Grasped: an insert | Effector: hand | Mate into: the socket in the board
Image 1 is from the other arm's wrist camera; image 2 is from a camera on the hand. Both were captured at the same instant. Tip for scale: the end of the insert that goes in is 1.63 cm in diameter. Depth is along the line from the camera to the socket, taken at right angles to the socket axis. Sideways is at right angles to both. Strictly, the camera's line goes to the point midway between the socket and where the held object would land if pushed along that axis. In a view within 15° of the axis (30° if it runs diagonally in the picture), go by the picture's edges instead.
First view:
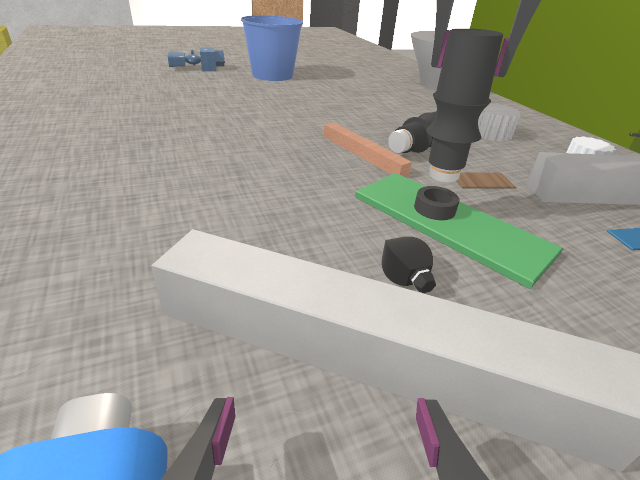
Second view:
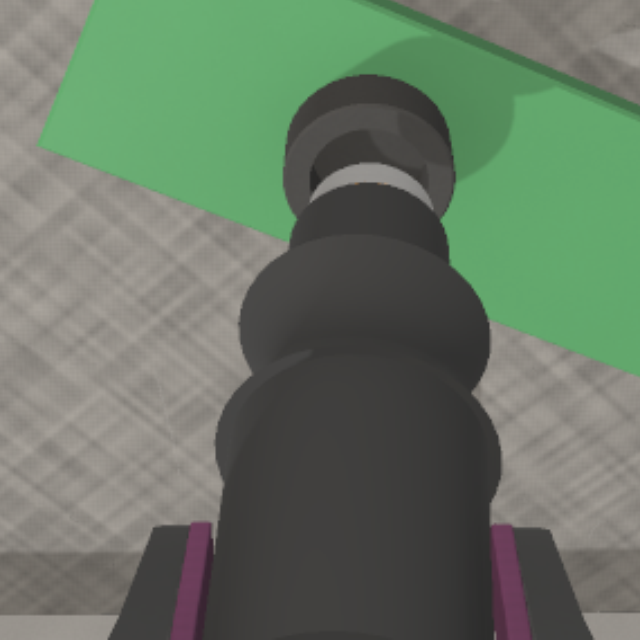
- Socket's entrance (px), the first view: (438, 195)
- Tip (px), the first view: (443, 175)
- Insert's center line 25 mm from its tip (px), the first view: (453, 132)
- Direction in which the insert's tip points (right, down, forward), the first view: [-0.02, 0.82, 0.58]
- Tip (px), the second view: (370, 215)
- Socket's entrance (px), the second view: (369, 181)
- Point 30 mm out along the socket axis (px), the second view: (372, 317)
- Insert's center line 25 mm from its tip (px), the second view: (364, 340)
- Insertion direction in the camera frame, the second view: [0.01, -0.42, 0.91]
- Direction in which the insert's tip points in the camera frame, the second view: [0.06, -0.42, 0.91]
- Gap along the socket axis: 12 mm
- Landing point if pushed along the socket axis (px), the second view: (369, 168)
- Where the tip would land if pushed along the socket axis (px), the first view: (438, 194)
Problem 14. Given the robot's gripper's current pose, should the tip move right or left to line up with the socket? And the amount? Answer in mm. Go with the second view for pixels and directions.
0 mm
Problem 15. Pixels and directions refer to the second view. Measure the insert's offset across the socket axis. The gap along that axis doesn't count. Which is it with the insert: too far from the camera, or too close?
Too close to the camera, 2 mm.
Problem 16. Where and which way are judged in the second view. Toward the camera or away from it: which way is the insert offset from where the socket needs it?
Toward
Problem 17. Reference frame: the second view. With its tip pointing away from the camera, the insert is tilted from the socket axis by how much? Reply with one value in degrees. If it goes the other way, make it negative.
0
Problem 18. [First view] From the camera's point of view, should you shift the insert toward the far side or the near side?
The near side
